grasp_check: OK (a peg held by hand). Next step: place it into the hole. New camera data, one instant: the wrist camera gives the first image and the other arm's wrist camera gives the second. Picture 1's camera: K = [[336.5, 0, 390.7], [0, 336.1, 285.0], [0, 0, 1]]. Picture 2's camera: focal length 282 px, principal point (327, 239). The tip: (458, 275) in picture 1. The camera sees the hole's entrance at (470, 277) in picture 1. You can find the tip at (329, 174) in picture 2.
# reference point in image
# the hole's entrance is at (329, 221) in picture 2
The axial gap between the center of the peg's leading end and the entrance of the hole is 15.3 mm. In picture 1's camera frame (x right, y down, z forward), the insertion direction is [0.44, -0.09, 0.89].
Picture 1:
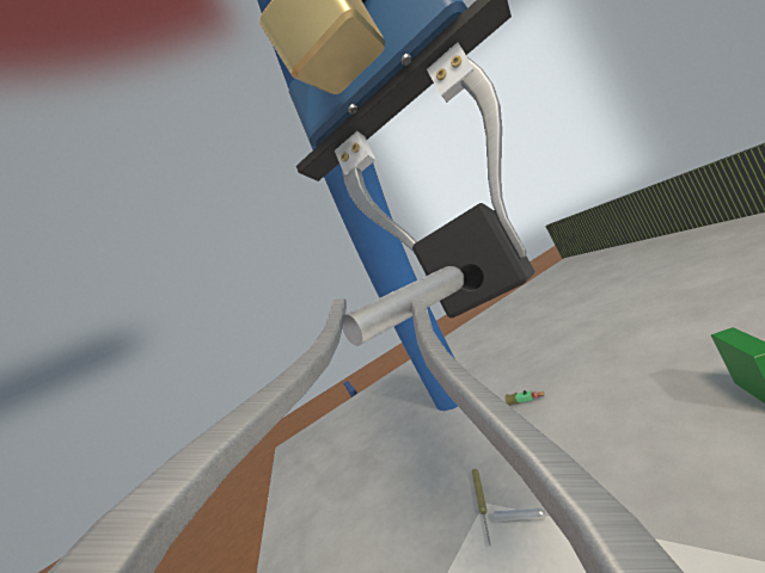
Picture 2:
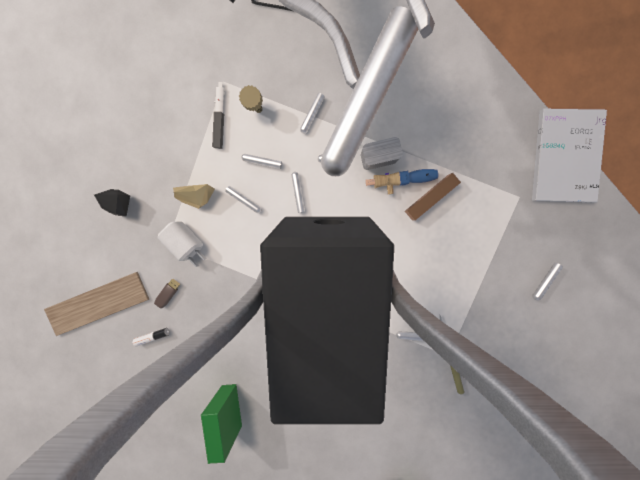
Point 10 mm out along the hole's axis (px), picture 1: (464, 279)
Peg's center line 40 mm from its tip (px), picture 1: (375, 318)
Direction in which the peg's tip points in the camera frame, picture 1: [0.72, -0.33, 0.61]
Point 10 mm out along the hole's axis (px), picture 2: (329, 191)
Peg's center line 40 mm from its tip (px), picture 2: (390, 49)
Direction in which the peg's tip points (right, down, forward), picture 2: [-0.45, 0.88, 0.17]
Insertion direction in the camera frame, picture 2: [0.00, 0.97, 0.24]
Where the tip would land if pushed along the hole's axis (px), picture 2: (329, 222)
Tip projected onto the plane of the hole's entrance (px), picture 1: (468, 273)

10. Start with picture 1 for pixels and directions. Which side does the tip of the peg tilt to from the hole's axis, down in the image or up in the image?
Up

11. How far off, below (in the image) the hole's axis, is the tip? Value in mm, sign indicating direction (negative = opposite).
-2

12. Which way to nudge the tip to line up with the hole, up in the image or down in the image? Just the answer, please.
Down

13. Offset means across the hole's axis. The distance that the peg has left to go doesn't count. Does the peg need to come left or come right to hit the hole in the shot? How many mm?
Right, 1 mm

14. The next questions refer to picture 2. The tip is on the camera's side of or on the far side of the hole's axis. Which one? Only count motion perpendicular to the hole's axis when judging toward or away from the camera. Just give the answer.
Camera's side

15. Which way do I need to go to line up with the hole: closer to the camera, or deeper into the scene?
Deeper into the scene.
